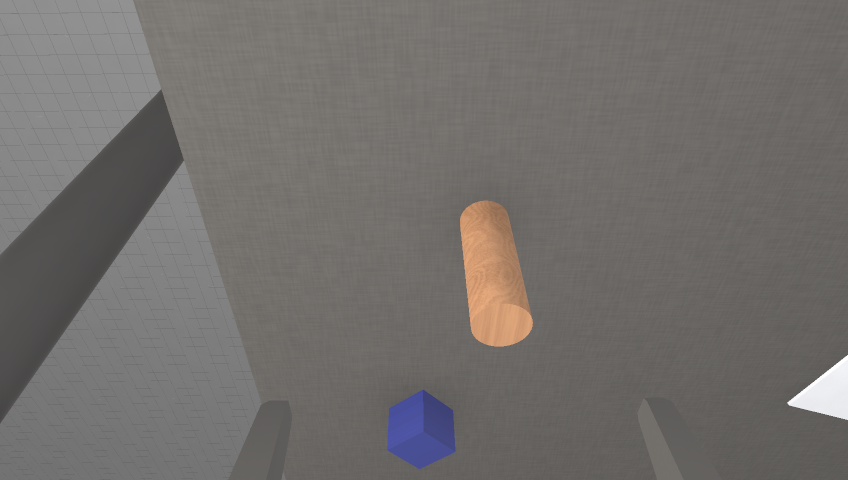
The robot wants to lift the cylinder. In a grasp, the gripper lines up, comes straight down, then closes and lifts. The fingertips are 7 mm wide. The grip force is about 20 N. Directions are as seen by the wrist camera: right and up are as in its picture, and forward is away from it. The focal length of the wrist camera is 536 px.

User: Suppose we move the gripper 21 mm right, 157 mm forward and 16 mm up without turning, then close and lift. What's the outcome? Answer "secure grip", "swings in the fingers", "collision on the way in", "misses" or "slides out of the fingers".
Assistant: secure grip
